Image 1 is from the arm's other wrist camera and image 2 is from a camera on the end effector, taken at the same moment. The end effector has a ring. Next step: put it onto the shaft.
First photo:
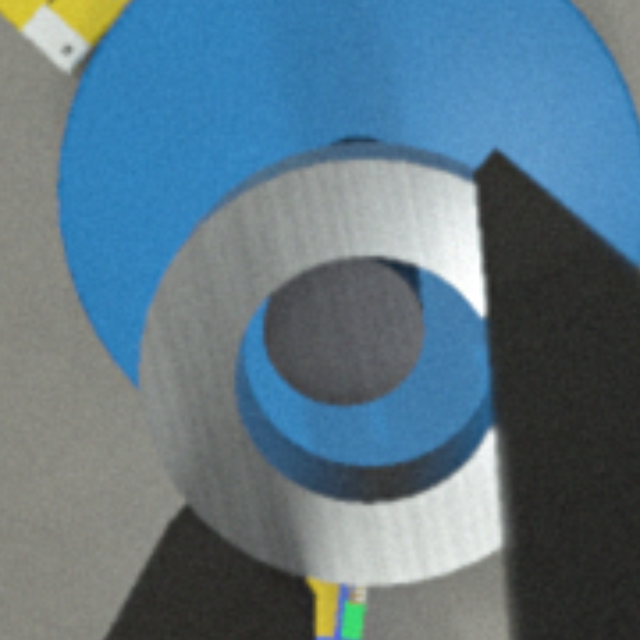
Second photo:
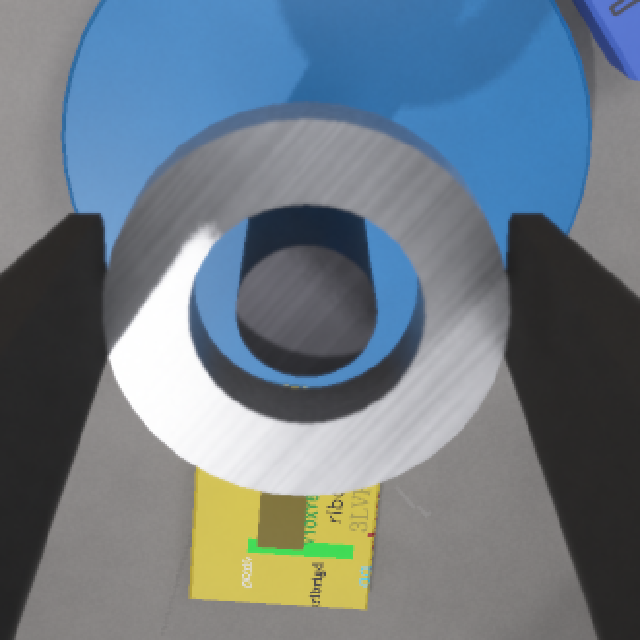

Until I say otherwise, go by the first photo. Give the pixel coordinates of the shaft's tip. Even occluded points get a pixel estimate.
(343, 331)
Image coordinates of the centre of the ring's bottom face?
(369, 351)
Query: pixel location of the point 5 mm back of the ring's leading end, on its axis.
(368, 371)
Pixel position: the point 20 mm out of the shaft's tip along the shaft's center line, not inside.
(334, 415)
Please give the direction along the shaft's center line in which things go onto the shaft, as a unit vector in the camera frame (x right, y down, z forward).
[0.00, -0.28, 0.96]
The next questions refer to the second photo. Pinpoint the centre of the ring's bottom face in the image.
(306, 286)
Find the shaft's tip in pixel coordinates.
(306, 312)
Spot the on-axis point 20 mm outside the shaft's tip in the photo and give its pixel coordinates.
(306, 401)
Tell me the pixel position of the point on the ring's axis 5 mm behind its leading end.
(306, 305)
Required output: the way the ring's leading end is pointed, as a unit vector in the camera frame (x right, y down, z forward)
[0.00, -0.27, 0.96]
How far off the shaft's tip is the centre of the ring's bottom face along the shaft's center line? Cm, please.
0.02 cm
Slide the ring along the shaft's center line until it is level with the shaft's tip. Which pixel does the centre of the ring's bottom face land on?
(306, 285)
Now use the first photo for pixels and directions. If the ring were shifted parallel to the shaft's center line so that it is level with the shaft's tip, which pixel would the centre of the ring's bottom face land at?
(369, 351)
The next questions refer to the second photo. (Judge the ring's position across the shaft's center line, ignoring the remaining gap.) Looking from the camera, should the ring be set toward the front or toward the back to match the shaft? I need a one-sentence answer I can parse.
It should be set toward the back.
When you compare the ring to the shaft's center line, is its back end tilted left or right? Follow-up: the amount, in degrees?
0°
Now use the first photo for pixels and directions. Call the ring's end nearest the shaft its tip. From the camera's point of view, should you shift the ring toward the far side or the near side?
The near side
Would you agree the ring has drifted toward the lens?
No
